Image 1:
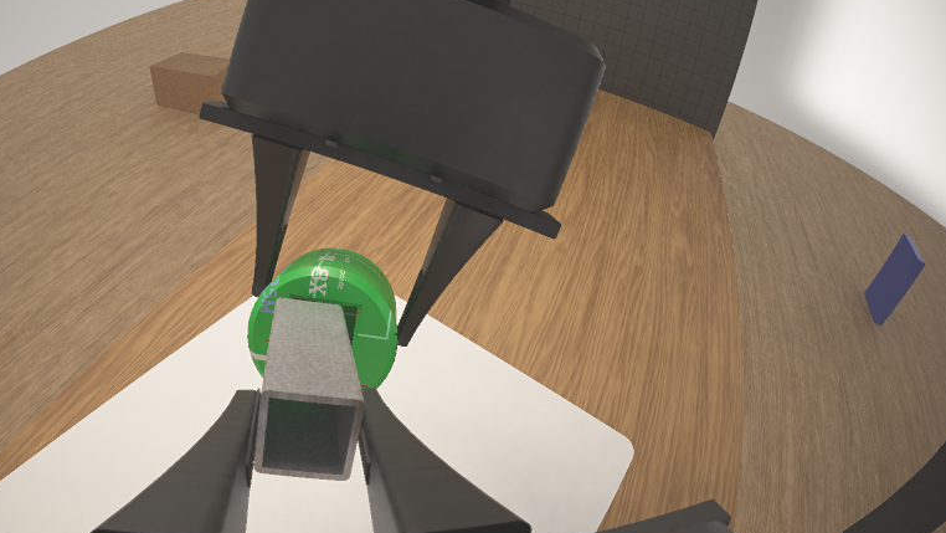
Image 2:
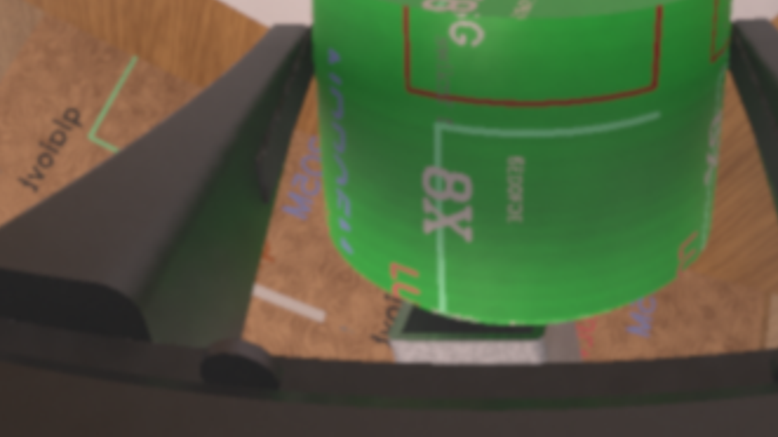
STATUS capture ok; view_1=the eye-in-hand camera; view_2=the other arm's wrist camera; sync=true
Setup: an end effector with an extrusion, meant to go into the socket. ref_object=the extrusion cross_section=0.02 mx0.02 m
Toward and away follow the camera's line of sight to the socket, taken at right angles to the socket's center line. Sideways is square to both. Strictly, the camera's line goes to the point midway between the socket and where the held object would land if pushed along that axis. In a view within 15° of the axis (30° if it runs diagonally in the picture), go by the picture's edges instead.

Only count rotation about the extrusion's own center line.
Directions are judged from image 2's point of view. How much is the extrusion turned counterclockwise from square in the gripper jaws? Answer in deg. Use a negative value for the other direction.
8

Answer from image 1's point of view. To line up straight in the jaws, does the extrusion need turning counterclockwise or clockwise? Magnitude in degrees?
Counterclockwise, 8°

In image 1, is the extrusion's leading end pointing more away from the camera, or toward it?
Away
